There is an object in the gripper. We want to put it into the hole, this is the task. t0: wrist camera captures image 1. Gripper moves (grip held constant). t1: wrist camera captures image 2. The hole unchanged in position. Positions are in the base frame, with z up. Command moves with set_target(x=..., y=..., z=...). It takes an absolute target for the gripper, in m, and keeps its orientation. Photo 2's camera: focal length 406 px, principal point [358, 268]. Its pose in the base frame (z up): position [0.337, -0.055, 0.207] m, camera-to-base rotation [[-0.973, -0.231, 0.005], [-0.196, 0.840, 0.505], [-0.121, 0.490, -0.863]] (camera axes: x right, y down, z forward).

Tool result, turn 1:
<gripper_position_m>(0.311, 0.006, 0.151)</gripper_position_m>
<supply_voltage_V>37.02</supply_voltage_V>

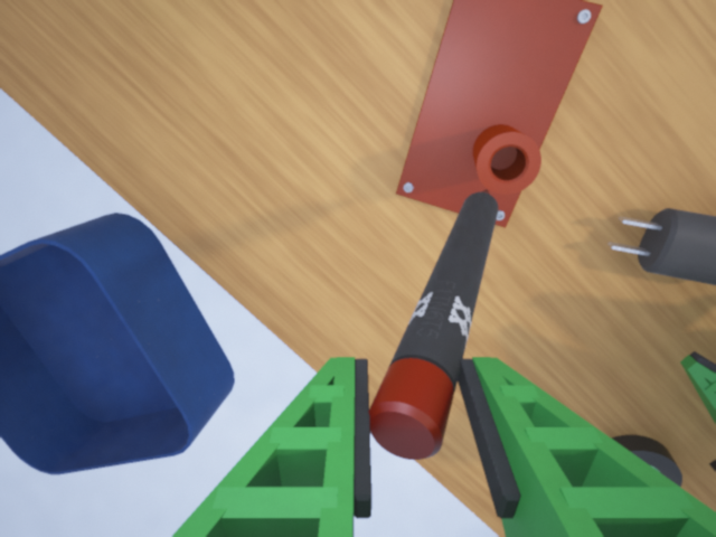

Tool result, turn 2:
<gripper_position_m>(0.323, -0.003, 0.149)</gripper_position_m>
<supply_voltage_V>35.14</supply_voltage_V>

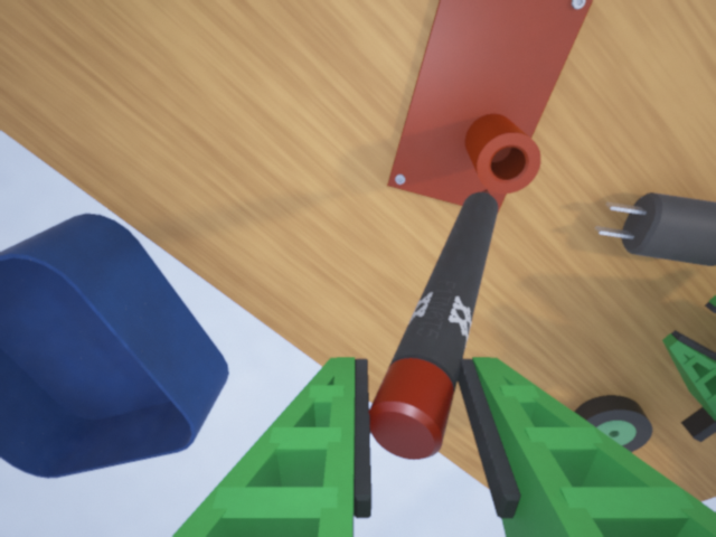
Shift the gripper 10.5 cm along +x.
set_target(x=0.428, y=-0.003, z=0.149)
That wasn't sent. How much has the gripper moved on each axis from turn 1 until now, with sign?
(0.012, -0.009, -0.002)
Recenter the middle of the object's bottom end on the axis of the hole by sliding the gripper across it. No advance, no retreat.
set_target(x=0.319, y=-0.015, z=0.149)
